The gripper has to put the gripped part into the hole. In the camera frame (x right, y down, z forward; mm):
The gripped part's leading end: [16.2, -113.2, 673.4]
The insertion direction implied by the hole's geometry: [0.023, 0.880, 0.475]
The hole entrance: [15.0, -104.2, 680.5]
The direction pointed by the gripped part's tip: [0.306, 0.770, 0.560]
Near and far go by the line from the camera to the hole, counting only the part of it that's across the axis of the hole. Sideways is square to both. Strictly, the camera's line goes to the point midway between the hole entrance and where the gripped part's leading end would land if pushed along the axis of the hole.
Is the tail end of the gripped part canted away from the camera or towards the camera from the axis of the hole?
towards
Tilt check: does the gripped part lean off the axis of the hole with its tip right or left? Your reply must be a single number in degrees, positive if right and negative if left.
16
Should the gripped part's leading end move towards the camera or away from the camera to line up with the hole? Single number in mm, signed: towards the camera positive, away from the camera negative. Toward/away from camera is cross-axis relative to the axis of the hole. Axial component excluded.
-2.0
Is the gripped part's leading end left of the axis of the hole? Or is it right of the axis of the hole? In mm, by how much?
1.6 mm right
